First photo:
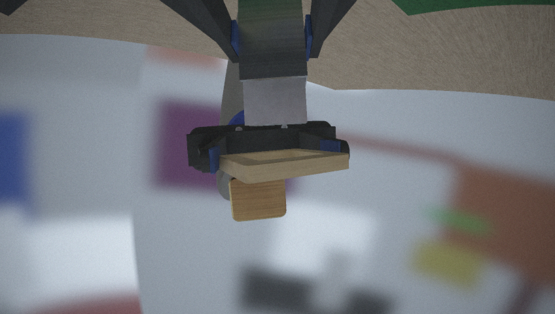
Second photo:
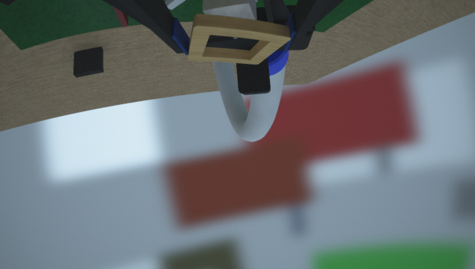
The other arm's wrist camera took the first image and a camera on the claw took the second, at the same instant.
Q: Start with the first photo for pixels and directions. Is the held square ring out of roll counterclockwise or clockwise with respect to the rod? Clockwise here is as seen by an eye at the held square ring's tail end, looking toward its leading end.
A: Clockwise

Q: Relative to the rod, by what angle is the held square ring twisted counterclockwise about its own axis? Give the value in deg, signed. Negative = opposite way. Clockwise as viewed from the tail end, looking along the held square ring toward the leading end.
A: -31

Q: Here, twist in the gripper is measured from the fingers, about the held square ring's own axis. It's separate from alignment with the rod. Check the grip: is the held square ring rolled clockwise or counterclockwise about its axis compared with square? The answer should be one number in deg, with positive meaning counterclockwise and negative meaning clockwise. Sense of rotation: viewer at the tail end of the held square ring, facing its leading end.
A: -19
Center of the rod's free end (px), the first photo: x=278, y=124
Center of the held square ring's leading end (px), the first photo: x=277, y=154
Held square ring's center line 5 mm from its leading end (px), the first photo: x=278, y=166
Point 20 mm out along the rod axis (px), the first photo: x=280, y=172
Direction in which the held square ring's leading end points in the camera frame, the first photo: [-0.05, -0.99, -0.10]
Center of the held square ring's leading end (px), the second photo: x=233, y=38
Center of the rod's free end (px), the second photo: x=231, y=17
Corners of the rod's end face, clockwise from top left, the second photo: x=202, y=10, x=248, y=3, x=257, y=25, x=217, y=30
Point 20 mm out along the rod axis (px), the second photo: x=231, y=52
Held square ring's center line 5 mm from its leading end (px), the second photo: x=233, y=47
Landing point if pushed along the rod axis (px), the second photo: x=232, y=17
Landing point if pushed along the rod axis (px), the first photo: x=276, y=124
